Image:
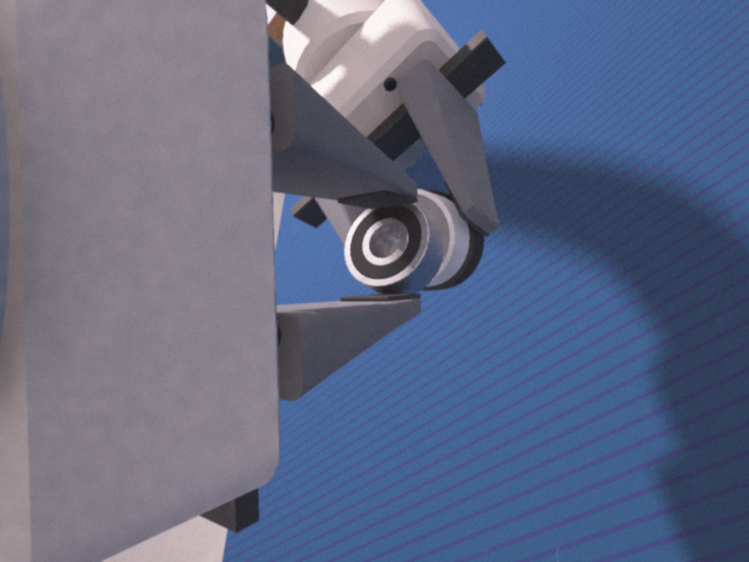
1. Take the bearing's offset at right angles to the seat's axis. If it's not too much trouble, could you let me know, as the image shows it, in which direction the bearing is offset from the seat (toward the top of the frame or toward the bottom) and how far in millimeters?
Toward the bottom of the frame, 5.6 mm
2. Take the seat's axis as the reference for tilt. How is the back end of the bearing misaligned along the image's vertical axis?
Tilted up
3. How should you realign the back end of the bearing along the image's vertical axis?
Tilt it down
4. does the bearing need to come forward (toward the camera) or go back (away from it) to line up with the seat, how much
back, 0.8 mm
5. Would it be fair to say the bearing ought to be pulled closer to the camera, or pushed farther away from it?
pushed
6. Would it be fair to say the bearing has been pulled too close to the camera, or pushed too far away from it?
pulled
